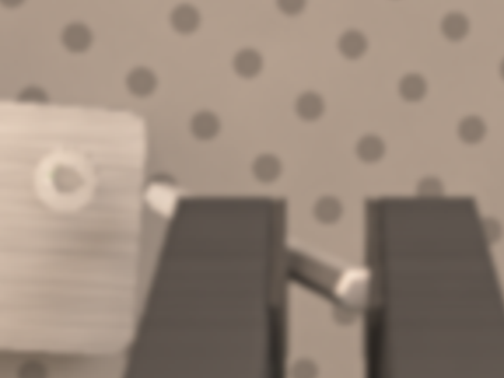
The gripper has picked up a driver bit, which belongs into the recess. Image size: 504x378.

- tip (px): (158, 194)
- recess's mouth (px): (65, 179)
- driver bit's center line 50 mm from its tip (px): (287, 257)
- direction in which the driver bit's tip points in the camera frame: [-0.36, -0.11, 0.93]
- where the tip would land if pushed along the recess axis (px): (158, 188)
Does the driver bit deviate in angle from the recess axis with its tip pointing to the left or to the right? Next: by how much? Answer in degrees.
left, 13°
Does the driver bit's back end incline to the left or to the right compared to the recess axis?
right
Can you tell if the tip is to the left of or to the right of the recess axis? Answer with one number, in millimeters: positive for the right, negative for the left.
+12
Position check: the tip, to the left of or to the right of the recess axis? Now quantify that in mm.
right, 12 mm
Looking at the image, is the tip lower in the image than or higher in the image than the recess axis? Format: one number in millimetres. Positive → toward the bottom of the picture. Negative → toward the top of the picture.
+1
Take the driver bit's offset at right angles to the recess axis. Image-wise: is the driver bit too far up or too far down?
Too far down
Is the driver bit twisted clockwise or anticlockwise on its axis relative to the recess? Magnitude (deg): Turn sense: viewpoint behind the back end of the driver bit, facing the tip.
Hard to tell from this view: somewhere between 19° clockwise and 12° anticlockwise. I'd look again from closer, or from another side.
